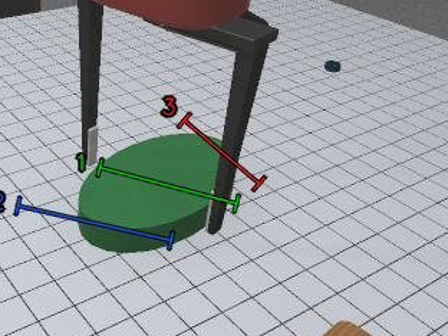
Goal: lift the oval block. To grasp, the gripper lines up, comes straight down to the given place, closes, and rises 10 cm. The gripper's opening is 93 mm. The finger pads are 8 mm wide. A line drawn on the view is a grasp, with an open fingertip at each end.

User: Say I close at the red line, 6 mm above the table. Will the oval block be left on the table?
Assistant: Yes
